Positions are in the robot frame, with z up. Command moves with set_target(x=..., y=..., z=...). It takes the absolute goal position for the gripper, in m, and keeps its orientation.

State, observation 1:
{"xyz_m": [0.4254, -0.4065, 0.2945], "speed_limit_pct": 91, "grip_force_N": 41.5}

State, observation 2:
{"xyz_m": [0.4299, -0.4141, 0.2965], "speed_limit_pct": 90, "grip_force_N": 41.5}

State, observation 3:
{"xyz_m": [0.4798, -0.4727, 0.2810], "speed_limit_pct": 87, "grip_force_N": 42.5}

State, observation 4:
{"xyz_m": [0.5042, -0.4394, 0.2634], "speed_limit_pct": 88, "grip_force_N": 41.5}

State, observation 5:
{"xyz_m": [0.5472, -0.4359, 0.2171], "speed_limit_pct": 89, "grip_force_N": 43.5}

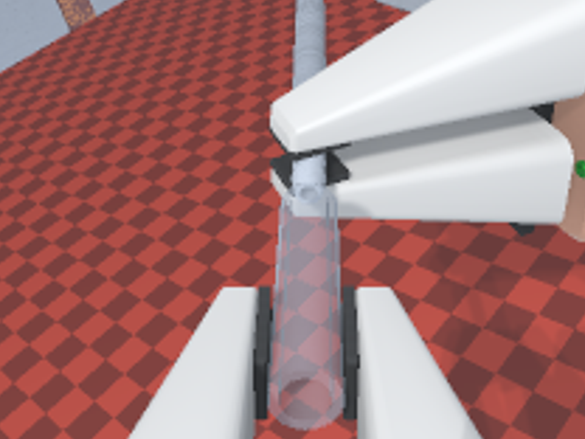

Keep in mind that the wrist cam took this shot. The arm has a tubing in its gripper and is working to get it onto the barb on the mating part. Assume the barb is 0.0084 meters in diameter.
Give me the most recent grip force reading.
43.5 N

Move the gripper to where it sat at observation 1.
set_target(x=0.4254, y=-0.4065, z=0.2945)
